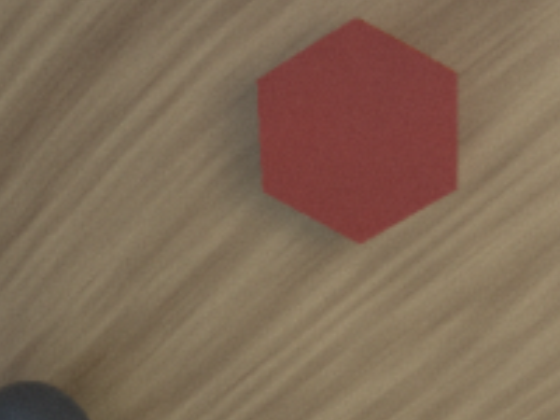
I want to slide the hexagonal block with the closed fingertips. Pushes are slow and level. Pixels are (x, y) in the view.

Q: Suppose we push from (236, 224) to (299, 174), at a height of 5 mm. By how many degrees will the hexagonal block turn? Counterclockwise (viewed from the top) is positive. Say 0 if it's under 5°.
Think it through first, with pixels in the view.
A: In the view, it goes mostly right.
The center of mass is at (359, 130).
The push's line passes through the center of mass.
Pushing right, through the center of mass, slides it with almost no turn.
Answer: 0
